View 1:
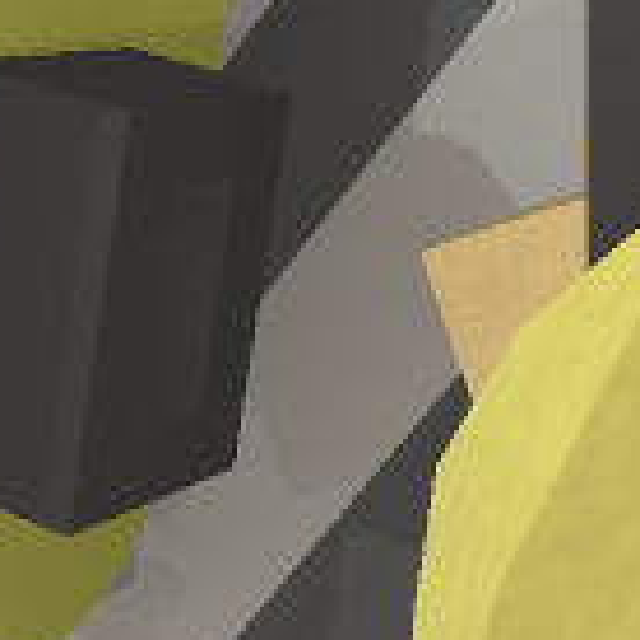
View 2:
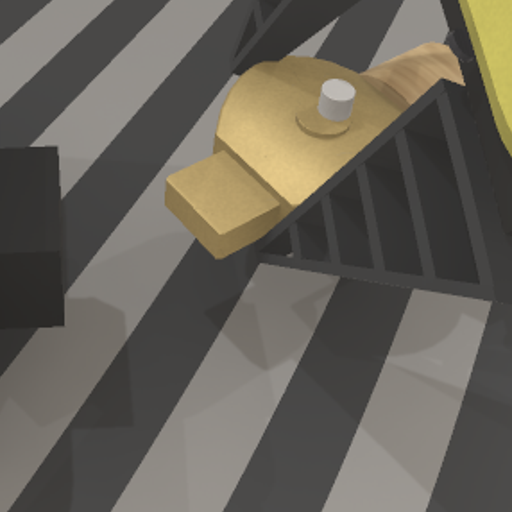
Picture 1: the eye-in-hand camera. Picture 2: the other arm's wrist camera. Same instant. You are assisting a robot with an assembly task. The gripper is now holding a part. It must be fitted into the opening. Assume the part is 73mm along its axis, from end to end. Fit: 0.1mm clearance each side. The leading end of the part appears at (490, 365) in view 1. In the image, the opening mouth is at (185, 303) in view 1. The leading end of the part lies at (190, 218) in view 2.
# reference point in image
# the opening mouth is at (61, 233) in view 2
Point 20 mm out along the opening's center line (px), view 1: (436, 387)
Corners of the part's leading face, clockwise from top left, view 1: (421, 257), (472, 232), (557, 468), (510, 505)
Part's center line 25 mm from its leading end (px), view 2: (293, 167)
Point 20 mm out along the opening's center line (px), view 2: (172, 229)
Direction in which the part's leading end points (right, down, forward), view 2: [-0.85, 0.38, -0.37]
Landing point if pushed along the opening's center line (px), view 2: (61, 224)
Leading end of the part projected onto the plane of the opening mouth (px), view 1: (191, 267)

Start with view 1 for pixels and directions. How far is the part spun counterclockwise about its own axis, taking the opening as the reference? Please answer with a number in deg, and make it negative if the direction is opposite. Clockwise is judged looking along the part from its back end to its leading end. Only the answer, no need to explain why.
6.1

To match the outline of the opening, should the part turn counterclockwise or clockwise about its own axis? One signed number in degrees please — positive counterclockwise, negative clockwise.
-6.1

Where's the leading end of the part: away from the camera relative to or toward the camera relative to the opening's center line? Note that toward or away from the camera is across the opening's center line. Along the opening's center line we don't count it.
Toward

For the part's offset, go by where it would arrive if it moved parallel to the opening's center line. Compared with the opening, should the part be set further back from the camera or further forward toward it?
Further back

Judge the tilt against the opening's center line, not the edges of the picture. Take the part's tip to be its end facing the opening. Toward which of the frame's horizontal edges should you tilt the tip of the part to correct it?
Toward the top edge

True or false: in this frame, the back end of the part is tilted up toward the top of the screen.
True

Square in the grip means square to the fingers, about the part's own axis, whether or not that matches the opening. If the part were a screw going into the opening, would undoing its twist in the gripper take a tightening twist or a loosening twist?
It would take a loosening twist of 18.6 degrees.

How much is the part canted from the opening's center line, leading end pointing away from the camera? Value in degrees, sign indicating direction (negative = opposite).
13.2

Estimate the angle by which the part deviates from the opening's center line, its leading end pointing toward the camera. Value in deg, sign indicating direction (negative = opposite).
-13.2
